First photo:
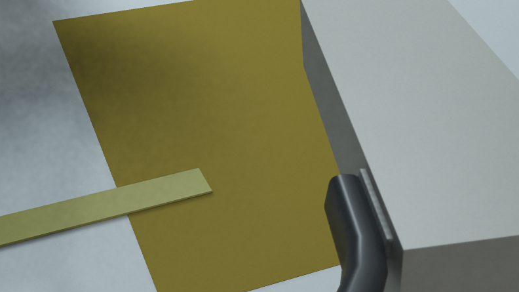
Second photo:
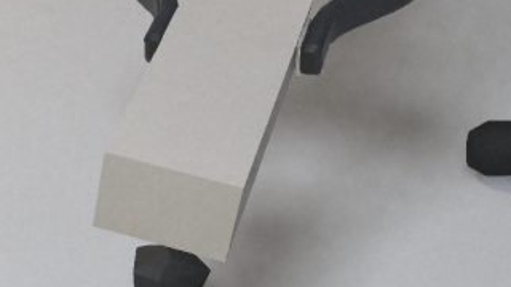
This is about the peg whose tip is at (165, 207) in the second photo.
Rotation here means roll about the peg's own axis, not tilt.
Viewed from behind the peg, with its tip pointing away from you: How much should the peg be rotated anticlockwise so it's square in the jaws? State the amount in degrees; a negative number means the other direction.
-11
